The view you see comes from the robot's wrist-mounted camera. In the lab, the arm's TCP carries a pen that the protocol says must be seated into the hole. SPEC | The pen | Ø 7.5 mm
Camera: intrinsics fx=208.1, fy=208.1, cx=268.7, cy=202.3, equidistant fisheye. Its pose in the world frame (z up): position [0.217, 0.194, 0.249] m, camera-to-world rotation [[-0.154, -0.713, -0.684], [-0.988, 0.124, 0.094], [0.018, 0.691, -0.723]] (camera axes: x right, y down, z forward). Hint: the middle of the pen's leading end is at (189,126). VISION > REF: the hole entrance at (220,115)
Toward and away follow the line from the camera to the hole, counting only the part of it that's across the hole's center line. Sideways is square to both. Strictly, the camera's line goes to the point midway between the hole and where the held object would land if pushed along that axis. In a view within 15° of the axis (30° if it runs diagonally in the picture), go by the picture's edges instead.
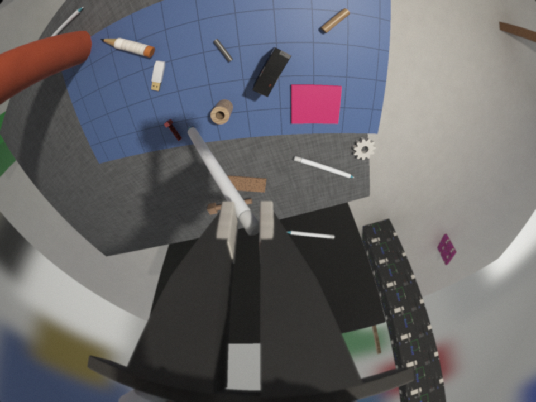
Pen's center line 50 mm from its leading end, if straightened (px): (166,158)
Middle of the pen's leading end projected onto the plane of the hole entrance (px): (211,99)
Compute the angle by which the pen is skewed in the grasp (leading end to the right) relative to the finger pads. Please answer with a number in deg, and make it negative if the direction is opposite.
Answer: -31
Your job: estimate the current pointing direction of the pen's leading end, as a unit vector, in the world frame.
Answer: [0.21, 0.49, -0.85]
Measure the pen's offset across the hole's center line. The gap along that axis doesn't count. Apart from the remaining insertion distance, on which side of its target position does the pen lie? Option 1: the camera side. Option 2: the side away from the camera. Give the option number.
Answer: 1
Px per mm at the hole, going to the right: 0.8
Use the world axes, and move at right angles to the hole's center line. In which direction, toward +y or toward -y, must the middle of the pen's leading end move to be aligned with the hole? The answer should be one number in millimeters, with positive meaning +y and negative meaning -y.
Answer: -5.2
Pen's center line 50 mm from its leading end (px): (208,158)
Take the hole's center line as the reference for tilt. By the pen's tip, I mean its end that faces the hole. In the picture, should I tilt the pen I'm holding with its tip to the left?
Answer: No
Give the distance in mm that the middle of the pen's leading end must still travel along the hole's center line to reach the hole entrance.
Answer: Can't tell exactly from this far: about 78 to 105 mm. A closer look would help.
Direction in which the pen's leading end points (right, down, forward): [-0.53, -0.68, 0.51]
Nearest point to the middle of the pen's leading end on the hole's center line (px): (202,147)
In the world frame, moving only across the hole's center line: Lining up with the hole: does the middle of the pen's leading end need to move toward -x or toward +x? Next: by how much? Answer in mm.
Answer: -x, 22.2 mm
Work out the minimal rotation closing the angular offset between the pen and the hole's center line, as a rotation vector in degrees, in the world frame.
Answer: [-29, 13, 0]
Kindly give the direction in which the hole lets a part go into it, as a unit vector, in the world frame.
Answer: [0.00, 0.00, -1.00]
